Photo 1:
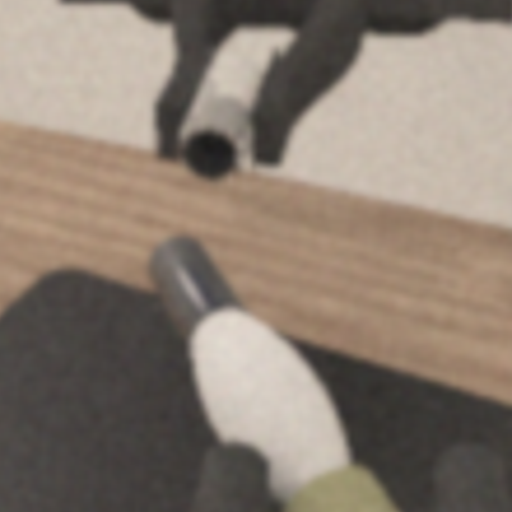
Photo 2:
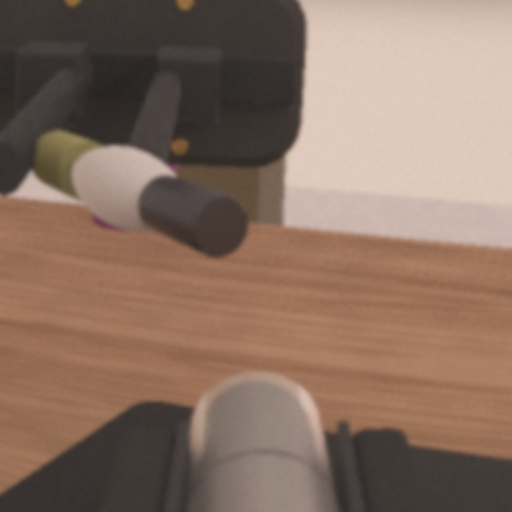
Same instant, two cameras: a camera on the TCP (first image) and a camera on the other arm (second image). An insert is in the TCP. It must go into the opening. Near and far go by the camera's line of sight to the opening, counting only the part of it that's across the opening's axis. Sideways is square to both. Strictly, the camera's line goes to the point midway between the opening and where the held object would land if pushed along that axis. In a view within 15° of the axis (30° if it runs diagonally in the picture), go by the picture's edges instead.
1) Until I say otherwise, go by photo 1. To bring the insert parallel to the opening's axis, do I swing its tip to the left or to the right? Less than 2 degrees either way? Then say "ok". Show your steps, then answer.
Tip at (176, 261)
50 mm back along its center line: (314, 480)
If it were straight, that would be at (101, 497)
The difference has a component of 199.2 px to the right
At about 8.46 px/mm, that's 199.2 / 8.46 = 23.5 mm
Its tail end leans asin(23.5 / 50) = 28° that way, so its tip points to the left
Answer: right

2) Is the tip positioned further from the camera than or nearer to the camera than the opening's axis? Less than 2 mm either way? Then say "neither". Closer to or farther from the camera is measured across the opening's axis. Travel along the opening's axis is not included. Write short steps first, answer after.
Photo 1: tip at (176, 261), opening at (210, 155)
Photo 2: tip at (222, 227), opening at (255, 428)
Let g be the gap along the axis, d the offset away from photo 1's camera, and s the offset to the right in photo 1
s ≈ 0.4 mm
In photo 1 it looks 16.8 mm out along the axis: 0.49 g + 0.87 d = 16.8
In photo 2 it looks 30.2 mm out along the axis: 0.45 g - 0.86 d - 0.24 s = 30.2
Solving: g = 50.2 mm, d = -9.0 mm
Answer: nearer
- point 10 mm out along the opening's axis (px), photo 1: (201, 180)
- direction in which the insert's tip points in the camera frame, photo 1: [-0.46, -0.54, 0.71]
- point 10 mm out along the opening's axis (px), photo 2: (252, 389)
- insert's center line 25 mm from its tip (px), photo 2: (150, 198)
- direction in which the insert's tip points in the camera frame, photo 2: [0.52, 0.14, -0.84]
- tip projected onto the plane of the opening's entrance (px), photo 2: (222, 354)
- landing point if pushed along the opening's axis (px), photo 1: (226, 117)
